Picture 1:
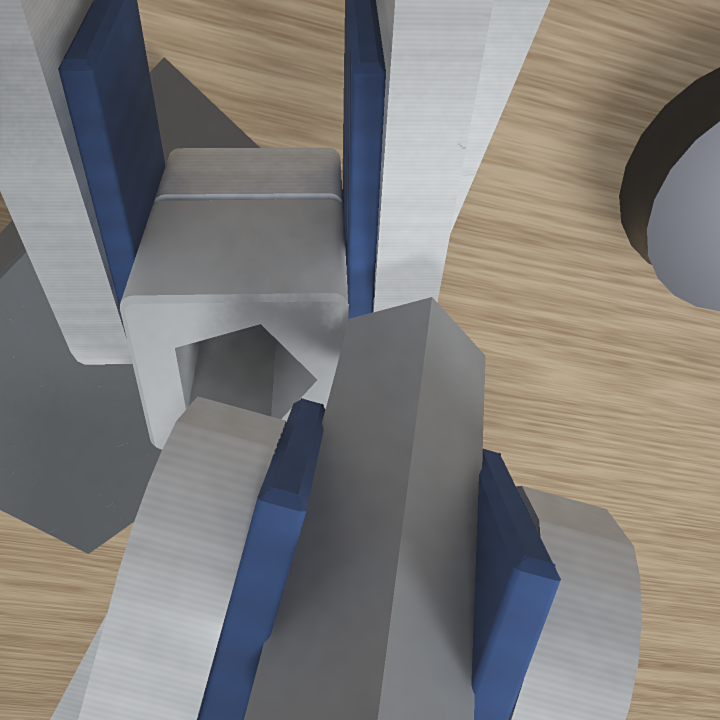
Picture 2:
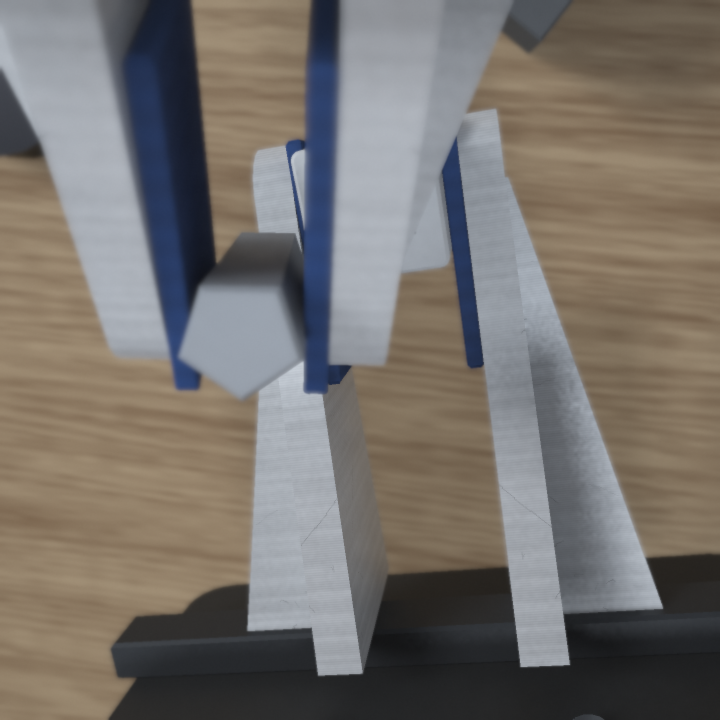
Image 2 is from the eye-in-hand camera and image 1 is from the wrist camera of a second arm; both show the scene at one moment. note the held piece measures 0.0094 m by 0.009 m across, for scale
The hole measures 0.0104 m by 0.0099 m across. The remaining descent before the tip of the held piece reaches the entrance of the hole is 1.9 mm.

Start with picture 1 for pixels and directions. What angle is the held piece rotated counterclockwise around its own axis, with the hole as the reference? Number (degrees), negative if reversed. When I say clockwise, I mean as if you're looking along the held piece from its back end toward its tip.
6

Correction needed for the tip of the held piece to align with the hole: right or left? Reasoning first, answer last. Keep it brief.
Tip at (412, 350), hole at (242, 381)
Gap along the axis ≈ 1.9 mm
Pushed straight in, it lands at (409, 333)
Its miss has a component of 167.7 px right
Scale that way ≈ 14.01 px/mm
Offset = 167.7 / 14.01 = 12.0 mm
Final answer: Left

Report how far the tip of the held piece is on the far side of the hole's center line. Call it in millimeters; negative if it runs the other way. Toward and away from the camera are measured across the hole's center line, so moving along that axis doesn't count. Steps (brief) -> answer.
Tip at (412, 350), hole at (242, 381)
Gap along the axis ≈ 1.9 mm
Pushed straight in, it lands at (409, 333)
Its miss has a component of 46.3 px toward the camera
Scale that way ≈ 10.75 px/mm
Offset = 46.3 / 10.75 = 4.3 mm
Final answer: -4.3

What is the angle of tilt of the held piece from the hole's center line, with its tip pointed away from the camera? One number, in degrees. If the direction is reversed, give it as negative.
0

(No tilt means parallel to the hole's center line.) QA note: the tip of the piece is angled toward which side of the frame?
Right
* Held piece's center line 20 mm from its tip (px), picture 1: (374, 606)
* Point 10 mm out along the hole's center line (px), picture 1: (230, 486)
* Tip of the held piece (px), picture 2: (268, 268)
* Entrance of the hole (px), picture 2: (370, 210)
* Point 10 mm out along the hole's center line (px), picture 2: (357, 224)
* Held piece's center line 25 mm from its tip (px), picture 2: (246, 325)
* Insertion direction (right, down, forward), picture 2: [0.14, -0.32, 0.94]
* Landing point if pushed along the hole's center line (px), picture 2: (273, 265)
